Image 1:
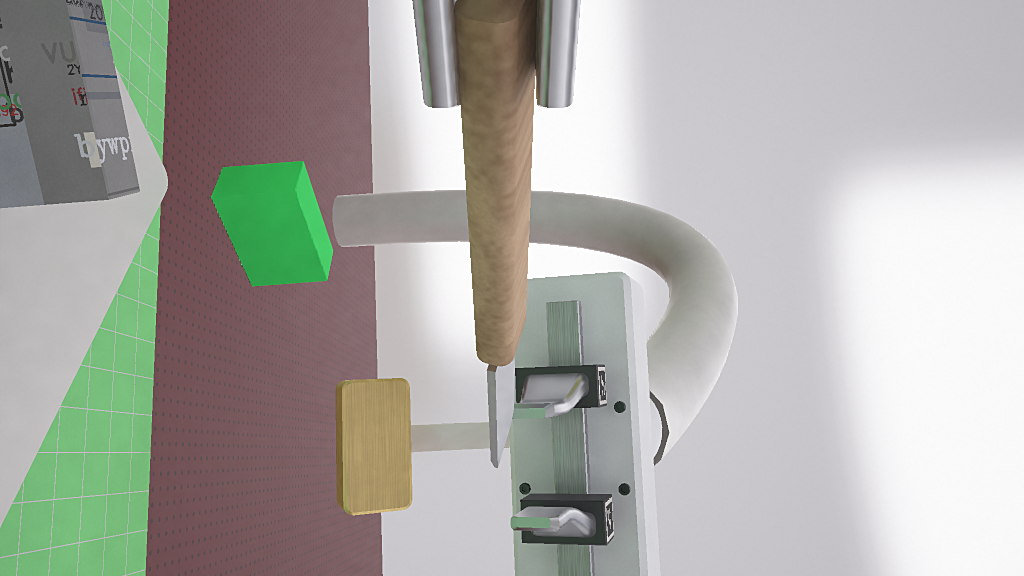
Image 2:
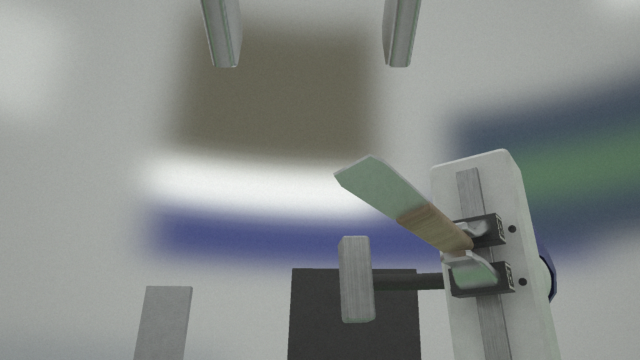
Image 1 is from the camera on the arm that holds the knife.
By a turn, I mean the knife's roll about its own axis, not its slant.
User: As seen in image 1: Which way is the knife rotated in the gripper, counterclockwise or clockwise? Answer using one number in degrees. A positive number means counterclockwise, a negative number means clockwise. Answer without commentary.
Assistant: -15.2
